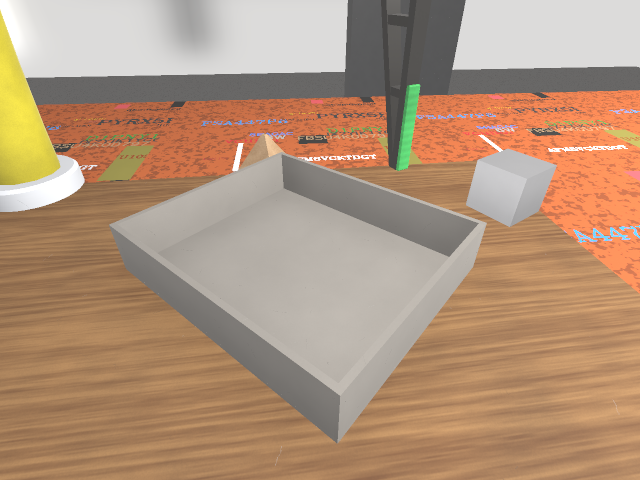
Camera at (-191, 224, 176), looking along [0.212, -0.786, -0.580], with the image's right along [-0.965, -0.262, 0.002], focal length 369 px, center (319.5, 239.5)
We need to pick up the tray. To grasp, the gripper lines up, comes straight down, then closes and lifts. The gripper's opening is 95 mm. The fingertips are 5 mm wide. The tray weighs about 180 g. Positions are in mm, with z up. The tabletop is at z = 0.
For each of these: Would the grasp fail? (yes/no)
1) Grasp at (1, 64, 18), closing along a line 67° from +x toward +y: yes
